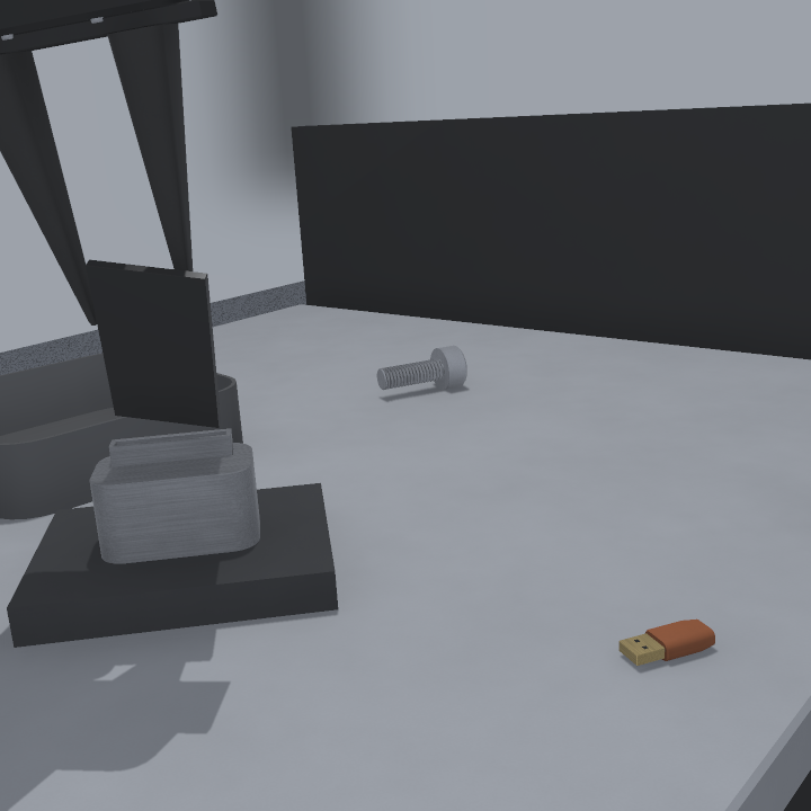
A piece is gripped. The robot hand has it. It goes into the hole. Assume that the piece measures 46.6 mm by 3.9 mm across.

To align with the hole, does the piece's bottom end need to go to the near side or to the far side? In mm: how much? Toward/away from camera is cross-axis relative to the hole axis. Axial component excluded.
Far side, 1.3 mm
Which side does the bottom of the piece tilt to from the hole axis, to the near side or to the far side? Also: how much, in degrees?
Far side, 30 deg
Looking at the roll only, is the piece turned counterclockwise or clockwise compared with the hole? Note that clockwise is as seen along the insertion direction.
Clockwise
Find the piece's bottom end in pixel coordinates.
(168, 419)
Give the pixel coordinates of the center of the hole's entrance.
(171, 437)
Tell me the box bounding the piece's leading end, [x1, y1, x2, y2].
[115, 409, 221, 428]
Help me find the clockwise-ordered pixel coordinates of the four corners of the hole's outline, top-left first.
(116, 440), (226, 430), (225, 434), (114, 445)
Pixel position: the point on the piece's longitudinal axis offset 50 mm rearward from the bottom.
(156, 335)
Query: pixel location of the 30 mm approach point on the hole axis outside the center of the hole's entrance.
(162, 373)
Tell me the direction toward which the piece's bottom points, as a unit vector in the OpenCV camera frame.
[-0.07, 0.70, 0.72]
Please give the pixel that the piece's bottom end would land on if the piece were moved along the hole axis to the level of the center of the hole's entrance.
(170, 438)
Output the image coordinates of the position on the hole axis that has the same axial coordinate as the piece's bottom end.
(168, 418)
